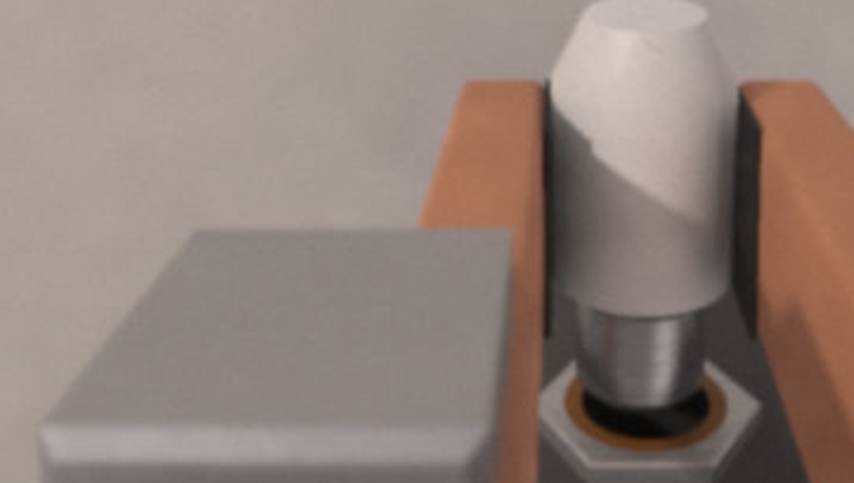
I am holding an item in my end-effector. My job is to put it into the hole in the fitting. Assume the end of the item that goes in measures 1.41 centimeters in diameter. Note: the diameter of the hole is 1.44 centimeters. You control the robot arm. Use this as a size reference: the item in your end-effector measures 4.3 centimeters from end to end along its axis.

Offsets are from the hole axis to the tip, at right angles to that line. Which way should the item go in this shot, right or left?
It should go right.

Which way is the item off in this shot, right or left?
It's off to the left.

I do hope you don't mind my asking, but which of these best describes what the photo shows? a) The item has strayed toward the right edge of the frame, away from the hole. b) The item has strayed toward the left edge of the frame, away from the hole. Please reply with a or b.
b
